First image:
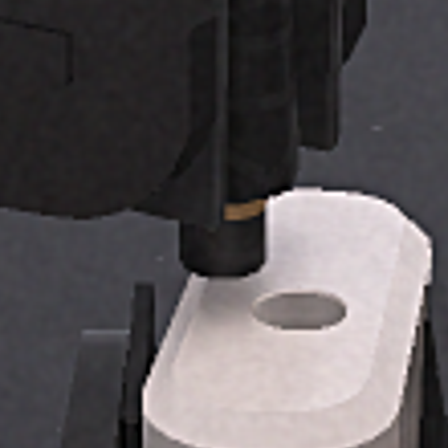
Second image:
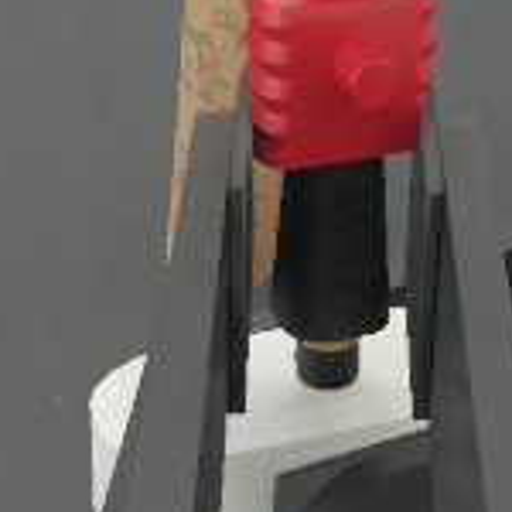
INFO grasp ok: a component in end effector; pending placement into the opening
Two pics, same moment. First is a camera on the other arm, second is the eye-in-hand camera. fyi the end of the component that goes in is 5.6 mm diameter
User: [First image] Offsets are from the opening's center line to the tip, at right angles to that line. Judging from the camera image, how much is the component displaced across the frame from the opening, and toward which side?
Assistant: 5.0 mm toward the left
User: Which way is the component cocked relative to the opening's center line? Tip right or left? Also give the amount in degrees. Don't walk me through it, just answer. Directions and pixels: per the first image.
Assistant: 1° left
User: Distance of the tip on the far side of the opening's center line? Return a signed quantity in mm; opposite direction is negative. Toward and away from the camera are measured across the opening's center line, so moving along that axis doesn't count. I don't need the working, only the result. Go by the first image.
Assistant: 2.7
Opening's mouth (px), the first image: (300, 309)
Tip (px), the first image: (222, 262)
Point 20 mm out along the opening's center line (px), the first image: (304, 7)
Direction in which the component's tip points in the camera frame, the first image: [-0.02, 0.86, 0.50]
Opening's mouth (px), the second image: (325, 355)
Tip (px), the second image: (327, 373)
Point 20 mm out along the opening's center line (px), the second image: (332, 161)
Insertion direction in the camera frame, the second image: [-0.03, 0.85, 0.53]
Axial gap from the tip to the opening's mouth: 2.1 mm
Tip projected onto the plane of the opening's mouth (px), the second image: (326, 392)
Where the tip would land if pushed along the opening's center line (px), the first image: (222, 290)
